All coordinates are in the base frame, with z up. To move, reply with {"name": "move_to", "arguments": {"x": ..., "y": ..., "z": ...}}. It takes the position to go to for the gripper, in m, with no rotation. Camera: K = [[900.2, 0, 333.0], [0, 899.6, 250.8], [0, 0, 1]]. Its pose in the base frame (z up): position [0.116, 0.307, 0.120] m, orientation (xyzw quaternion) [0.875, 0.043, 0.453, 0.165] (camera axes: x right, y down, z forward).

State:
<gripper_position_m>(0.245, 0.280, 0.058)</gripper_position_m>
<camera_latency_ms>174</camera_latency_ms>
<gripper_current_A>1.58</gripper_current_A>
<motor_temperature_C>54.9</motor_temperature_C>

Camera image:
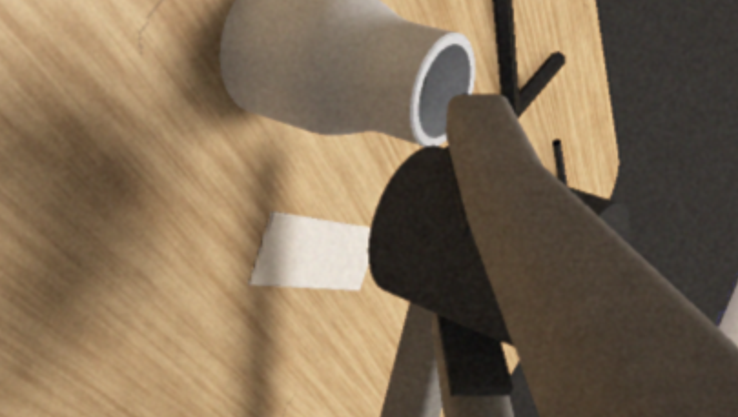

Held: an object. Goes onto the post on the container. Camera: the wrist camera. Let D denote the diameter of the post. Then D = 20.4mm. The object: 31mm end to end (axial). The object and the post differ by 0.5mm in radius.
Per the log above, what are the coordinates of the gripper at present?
(0.245, 0.280, 0.058)

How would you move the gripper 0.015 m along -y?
{"name": "move_to", "arguments": {"x": 0.245, "y": 0.265, "z": 0.058}}
